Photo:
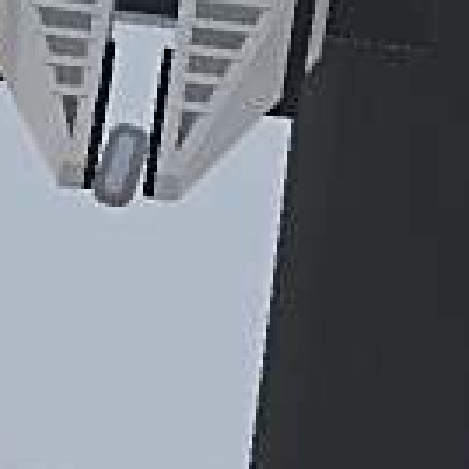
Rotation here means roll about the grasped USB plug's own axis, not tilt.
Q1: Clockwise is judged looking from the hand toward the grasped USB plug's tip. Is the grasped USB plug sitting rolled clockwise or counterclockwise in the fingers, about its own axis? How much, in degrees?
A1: 10 deg counterclockwise
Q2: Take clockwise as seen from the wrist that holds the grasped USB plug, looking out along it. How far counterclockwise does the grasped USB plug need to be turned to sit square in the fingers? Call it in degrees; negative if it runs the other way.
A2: -10
